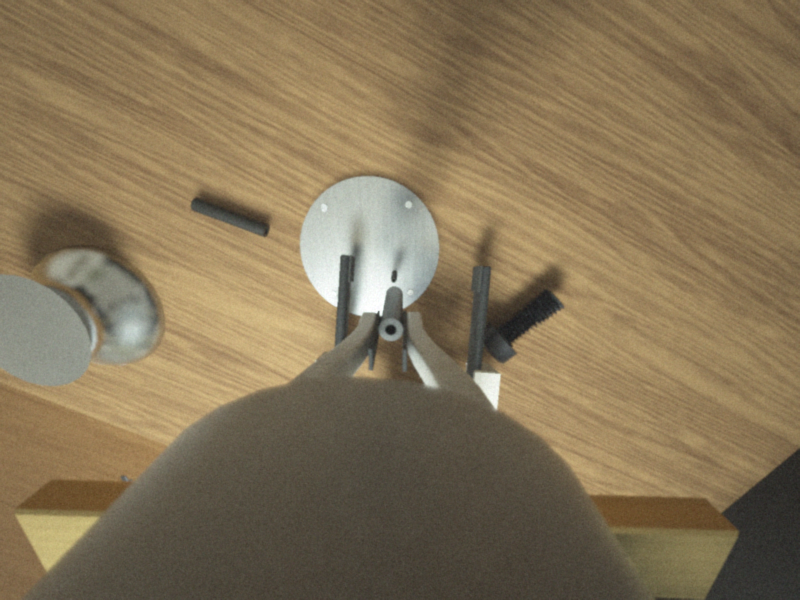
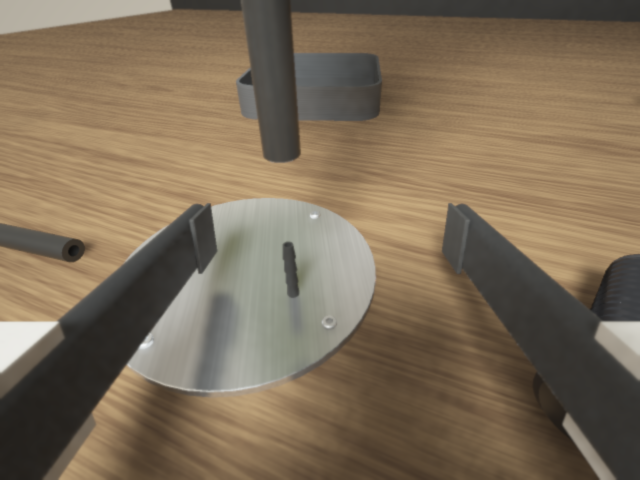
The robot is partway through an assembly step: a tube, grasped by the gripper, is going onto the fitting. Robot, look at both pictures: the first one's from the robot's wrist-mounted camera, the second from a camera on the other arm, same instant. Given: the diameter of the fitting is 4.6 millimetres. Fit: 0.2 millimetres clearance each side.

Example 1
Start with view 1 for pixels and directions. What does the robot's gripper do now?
Move the tube 1.3 mm to the left. Then slide it straight on.
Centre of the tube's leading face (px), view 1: [394, 294]
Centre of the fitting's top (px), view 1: [393, 280]
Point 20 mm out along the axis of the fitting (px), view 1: [392, 288]
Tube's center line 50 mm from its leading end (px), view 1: [390, 328]
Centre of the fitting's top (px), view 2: [287, 244]
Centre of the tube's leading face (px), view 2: [282, 155]
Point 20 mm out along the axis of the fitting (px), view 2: [281, 191]
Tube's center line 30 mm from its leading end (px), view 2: [268, 25]
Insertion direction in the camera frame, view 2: [0.01, 0.79, 0.61]
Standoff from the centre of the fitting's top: 31.5 mm
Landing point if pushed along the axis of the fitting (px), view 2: [291, 245]
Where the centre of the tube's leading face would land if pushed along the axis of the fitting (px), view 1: [395, 280]
